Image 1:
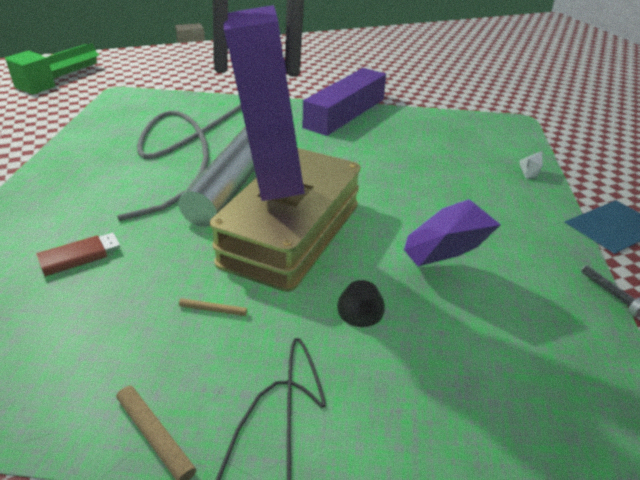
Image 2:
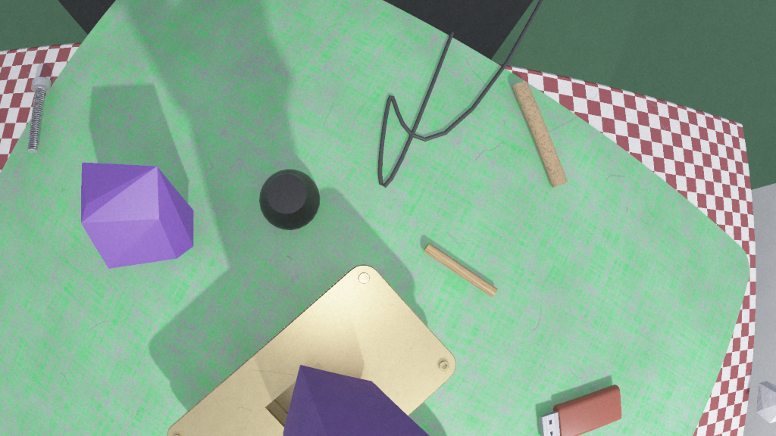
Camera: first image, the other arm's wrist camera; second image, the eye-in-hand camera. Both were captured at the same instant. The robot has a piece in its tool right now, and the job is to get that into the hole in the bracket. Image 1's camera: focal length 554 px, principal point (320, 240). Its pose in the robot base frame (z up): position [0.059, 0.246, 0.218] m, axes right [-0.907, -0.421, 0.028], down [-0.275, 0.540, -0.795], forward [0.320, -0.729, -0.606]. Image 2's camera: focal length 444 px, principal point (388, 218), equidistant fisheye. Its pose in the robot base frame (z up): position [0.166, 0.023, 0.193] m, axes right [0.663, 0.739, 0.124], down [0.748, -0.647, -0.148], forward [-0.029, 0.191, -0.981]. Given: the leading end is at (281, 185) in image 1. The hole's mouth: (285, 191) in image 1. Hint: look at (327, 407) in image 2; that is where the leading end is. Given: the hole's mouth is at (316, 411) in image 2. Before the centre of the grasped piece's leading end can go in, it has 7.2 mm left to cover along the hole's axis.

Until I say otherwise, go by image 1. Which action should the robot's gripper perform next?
Swing the piece's back end 8 deg to the right, pivoting on its leading end. Twist it 33 deg clockwise, as seen from its back end. Shift the piece 2.9 mm to the right and 4.7 mm away from the viewer. Then push it straight in.

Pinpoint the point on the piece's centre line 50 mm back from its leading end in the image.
(267, 110)

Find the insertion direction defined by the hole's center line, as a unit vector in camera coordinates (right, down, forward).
[-0.03, 0.80, 0.61]

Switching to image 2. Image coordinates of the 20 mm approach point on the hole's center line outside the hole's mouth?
(314, 428)

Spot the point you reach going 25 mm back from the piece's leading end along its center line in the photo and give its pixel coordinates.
(338, 431)

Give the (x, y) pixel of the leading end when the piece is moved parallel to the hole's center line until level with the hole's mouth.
(327, 402)

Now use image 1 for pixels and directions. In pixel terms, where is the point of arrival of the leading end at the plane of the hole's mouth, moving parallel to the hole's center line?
(281, 195)

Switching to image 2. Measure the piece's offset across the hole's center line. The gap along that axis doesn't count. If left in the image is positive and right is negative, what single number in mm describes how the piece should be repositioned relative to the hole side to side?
+4.0 mm

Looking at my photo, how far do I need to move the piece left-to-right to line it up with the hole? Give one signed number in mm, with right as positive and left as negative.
-4.0 mm

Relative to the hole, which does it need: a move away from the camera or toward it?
away

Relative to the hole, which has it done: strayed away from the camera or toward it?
toward

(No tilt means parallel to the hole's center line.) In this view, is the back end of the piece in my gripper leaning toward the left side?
No

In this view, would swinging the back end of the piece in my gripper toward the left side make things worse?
No
